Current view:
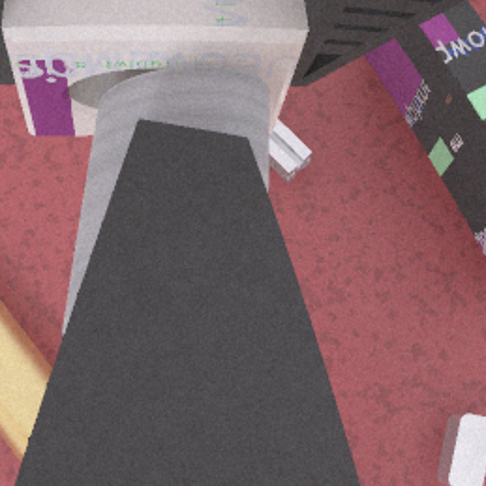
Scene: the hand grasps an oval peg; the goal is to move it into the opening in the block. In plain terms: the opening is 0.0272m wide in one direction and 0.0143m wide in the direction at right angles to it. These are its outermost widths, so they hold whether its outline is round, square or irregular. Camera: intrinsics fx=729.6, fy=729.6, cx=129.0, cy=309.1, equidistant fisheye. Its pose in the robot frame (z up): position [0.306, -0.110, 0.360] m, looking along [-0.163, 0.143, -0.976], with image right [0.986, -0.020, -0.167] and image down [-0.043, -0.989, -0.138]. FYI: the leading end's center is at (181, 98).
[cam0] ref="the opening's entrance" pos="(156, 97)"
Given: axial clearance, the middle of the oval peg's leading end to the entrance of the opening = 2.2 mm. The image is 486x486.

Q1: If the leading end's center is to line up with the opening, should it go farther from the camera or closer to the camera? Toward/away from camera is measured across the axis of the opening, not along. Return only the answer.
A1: Farther
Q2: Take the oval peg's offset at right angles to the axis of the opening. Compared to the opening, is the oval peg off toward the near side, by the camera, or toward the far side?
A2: Toward the near side, 3.2 mm.
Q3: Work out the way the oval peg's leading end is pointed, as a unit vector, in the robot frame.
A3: [0.08, 0.96, -0.28]
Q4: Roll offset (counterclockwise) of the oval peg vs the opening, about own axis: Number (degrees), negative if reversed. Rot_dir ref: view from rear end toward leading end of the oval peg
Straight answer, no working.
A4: 21
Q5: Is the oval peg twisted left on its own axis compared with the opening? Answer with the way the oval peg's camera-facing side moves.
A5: Yes
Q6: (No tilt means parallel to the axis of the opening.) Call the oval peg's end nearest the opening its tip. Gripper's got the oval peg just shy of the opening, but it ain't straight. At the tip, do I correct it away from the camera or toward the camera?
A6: Toward
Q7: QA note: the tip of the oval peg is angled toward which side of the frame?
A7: Right
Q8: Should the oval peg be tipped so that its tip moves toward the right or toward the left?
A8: Its tip should move toward the left.
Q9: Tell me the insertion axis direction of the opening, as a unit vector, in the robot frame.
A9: [0.00, 0.99, -0.12]
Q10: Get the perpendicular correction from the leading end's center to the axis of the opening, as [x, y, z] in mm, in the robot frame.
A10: [-4.2, -0.3, -2.7]
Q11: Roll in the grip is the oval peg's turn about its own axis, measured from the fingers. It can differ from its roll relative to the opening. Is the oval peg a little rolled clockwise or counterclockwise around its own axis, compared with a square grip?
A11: Counterclockwise
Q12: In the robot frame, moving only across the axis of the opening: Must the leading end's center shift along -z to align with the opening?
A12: Yes
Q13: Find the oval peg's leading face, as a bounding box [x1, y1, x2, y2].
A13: [98, 65, 268, 127]
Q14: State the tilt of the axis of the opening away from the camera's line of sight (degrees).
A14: 58
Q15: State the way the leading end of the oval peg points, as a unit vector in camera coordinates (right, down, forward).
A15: [0.11, -0.91, 0.40]
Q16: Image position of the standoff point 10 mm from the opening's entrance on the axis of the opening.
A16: (157, 154)
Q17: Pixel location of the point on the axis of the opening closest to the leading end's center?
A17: (156, 109)
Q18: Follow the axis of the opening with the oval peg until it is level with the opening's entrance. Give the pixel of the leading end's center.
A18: (181, 85)
